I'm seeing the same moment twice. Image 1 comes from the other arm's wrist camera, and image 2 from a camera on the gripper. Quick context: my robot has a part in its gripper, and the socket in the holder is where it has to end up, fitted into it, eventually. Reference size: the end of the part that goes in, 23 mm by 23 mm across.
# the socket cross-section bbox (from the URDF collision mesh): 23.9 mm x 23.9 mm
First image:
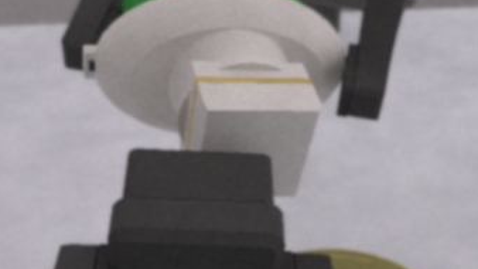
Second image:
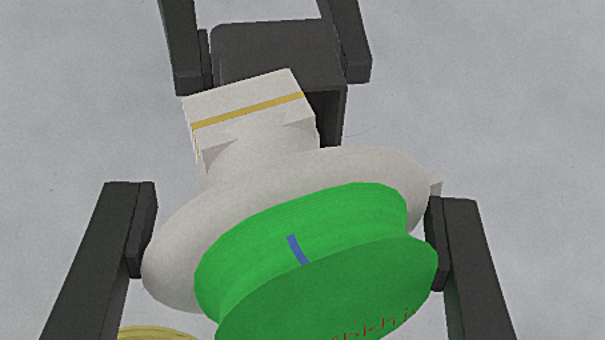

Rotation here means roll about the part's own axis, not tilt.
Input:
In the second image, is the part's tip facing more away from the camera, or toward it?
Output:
away

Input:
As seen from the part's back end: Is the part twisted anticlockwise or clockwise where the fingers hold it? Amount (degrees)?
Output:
5.0° anticlockwise
